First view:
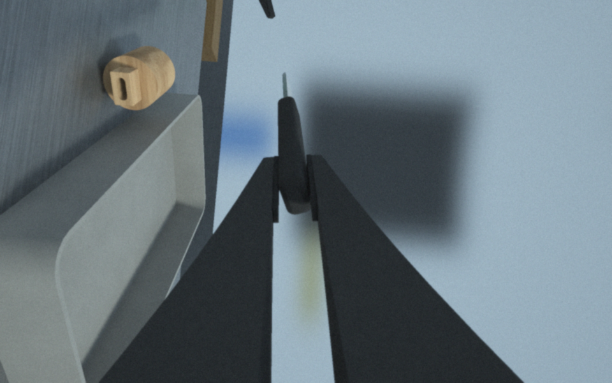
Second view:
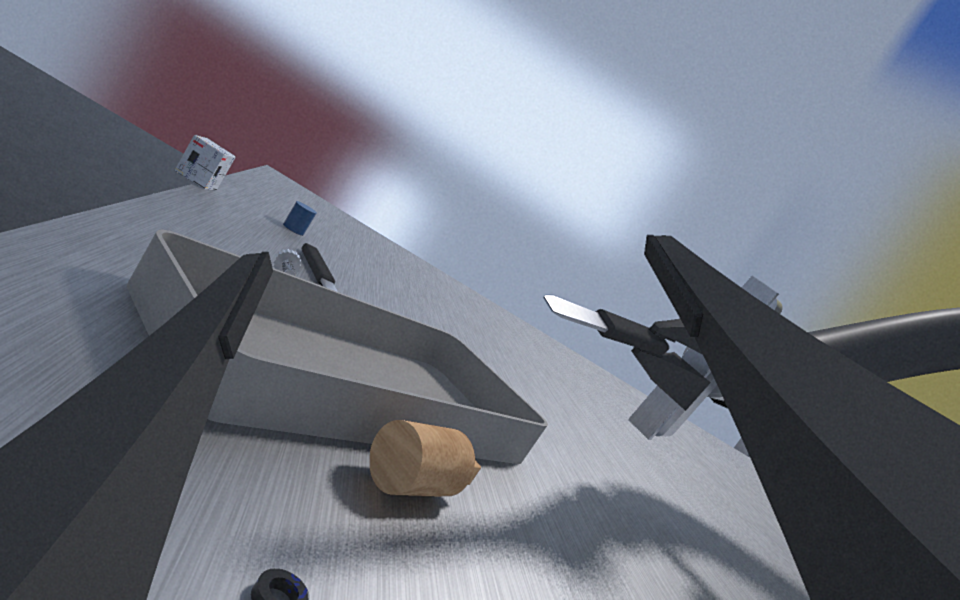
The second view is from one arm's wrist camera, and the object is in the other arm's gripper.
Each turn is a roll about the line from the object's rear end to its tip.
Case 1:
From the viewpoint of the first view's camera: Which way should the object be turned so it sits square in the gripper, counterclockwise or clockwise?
clockwise
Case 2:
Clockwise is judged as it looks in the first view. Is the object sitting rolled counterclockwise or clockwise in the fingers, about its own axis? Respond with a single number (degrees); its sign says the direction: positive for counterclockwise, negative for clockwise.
14.1
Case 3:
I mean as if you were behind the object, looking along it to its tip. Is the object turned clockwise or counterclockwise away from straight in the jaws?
counterclockwise
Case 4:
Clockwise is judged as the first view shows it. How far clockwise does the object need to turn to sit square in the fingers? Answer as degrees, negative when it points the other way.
14.1
